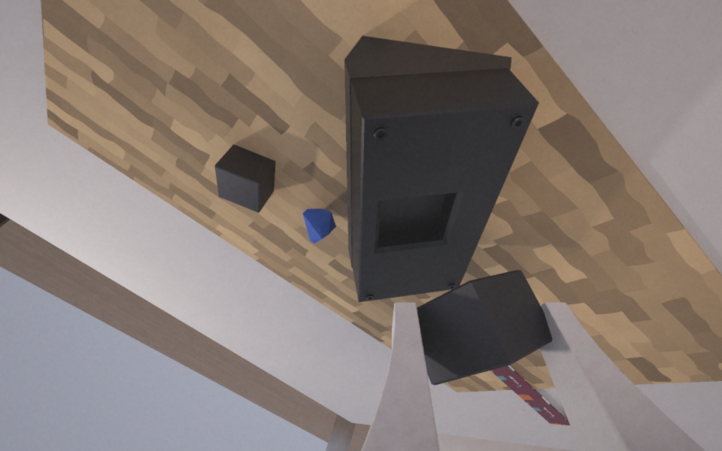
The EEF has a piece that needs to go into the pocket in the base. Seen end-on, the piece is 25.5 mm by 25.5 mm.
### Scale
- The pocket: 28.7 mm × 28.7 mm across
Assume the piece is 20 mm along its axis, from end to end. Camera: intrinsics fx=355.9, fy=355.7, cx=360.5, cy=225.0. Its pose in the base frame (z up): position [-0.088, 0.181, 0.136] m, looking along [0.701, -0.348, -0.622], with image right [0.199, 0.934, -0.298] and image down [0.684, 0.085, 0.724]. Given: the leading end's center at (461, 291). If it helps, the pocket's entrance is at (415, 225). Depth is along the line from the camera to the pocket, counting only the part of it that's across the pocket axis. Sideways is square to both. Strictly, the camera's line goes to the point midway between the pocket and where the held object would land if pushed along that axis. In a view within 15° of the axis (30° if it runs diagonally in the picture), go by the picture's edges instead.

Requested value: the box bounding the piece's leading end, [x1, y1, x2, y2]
[406, 269, 517, 312]
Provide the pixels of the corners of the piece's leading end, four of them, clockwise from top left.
(406, 312), (469, 280), (517, 269), (456, 299)
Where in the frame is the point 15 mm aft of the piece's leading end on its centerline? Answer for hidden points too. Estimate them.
(485, 342)
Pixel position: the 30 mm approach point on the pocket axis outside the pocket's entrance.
(438, 291)
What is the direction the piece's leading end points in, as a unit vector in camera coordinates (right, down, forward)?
[-0.34, -0.87, 0.36]
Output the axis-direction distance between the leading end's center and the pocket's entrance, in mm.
40.0
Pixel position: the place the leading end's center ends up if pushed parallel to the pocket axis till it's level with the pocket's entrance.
(424, 194)
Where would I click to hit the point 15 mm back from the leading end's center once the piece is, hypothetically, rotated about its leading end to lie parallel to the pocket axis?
(481, 341)
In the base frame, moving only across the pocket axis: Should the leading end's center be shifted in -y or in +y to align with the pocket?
-y
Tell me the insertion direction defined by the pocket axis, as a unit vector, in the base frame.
[-0.10, -0.43, -0.90]
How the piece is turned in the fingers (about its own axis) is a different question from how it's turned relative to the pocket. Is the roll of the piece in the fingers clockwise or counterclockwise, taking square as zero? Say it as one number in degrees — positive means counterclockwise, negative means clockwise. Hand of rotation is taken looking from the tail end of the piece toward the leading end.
-36
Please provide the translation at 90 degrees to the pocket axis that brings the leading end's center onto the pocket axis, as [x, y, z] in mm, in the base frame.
[16.1, -4.5, 0.4]
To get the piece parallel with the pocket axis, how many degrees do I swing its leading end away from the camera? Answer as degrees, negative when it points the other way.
20
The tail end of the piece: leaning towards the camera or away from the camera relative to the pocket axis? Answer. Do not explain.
Away
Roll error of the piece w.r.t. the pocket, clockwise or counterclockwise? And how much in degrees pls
30° clockwise
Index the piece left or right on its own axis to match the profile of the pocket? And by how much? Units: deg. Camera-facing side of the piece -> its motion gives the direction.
30° left
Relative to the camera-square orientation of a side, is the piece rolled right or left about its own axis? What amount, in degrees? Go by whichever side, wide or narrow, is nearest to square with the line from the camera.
36° left
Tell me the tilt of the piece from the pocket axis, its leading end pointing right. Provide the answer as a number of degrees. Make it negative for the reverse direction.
-4
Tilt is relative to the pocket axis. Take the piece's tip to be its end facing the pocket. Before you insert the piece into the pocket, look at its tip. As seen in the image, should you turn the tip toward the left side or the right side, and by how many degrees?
The right side, 4 degrees
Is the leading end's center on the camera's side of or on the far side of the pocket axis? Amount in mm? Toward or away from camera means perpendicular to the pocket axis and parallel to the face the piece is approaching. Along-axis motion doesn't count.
15.3 mm to the camera's side
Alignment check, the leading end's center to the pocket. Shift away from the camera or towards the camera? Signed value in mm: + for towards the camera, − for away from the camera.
-15.3
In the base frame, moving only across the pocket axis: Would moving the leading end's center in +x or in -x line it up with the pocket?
+x
